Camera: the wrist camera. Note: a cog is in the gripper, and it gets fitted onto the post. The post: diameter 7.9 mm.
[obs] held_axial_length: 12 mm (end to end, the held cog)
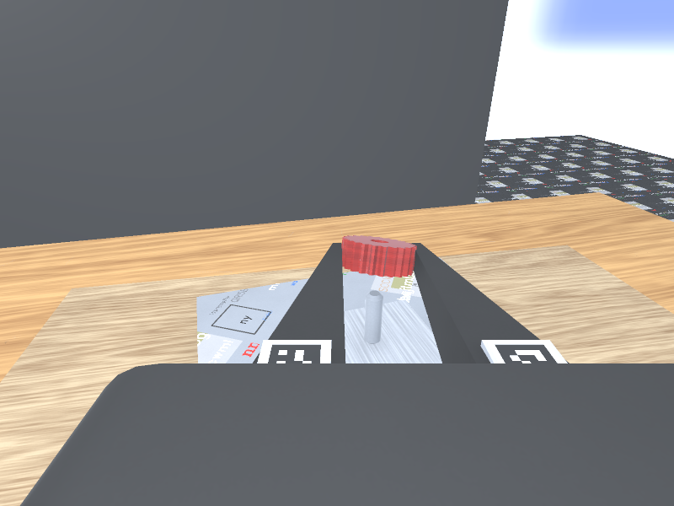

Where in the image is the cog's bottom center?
(375, 268)
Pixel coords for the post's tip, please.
(374, 293)
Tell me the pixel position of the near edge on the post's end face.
(374, 296)
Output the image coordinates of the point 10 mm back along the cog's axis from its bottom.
(378, 245)
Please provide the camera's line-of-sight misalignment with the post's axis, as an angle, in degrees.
56.9
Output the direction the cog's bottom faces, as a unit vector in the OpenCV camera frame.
[-0.11, 0.98, 0.16]
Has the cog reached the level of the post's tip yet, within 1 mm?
No
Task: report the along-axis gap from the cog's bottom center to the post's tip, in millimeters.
12.7
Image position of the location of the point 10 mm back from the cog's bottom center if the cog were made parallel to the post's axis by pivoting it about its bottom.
(376, 247)
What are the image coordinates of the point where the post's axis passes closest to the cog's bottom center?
(375, 268)
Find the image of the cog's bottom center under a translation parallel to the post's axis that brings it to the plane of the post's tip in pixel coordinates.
(374, 293)
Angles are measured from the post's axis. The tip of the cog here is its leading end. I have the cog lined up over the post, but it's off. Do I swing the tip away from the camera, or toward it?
Away from the camera.
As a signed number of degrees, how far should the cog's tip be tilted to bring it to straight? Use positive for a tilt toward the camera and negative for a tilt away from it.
-18.6°
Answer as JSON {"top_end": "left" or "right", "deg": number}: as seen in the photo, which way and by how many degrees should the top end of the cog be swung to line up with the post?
{"top_end": "left", "deg": 4.3}
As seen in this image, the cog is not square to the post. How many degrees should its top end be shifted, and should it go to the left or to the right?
4.3 degrees, to the left
